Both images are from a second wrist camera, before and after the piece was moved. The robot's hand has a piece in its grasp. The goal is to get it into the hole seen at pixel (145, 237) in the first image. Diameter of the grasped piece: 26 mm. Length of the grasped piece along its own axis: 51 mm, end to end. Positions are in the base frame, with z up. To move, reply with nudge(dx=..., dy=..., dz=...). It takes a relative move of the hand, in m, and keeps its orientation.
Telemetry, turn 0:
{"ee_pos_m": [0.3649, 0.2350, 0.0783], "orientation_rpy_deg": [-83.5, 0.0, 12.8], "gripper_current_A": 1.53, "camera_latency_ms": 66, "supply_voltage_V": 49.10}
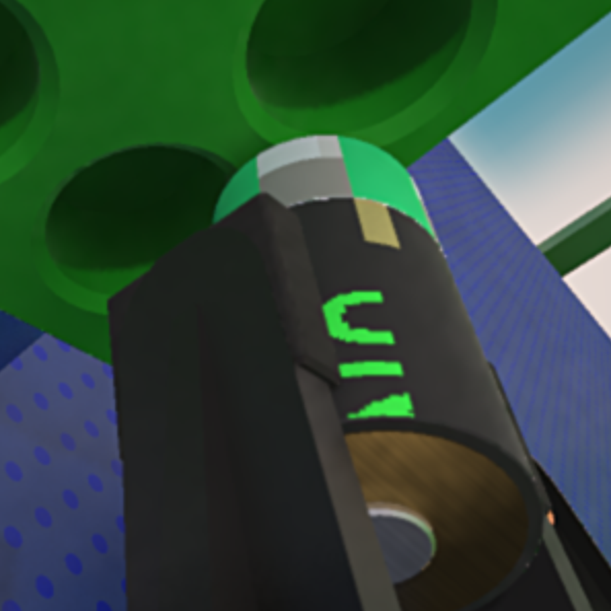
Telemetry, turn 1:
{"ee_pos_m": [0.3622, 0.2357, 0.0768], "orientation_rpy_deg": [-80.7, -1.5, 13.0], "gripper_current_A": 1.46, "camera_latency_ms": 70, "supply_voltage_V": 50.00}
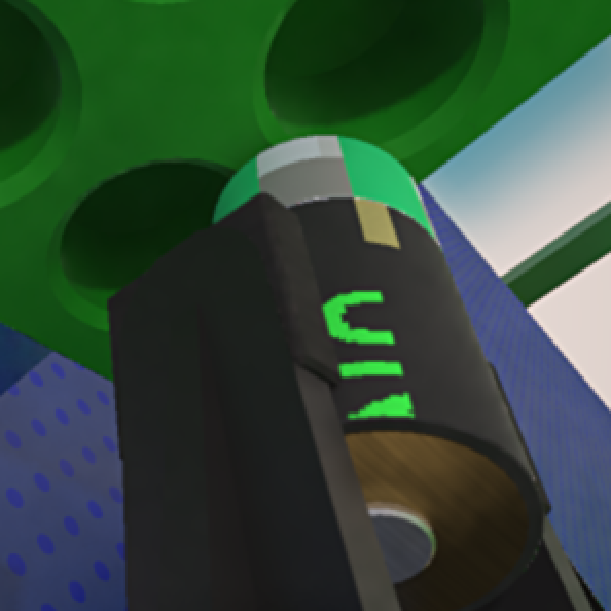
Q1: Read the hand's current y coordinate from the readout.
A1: 0.2357 m
